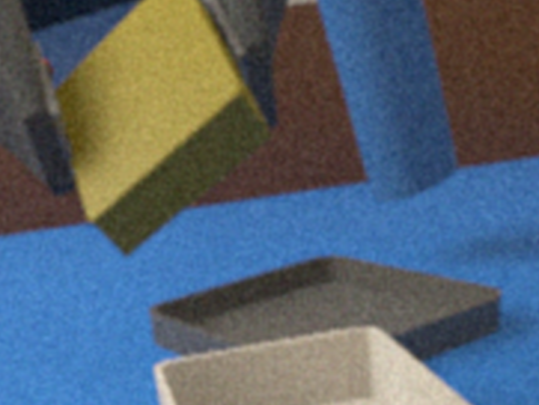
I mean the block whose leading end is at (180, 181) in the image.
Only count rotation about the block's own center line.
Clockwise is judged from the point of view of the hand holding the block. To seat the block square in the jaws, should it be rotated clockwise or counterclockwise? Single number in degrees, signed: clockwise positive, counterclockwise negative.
-25.2
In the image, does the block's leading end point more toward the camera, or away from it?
Toward
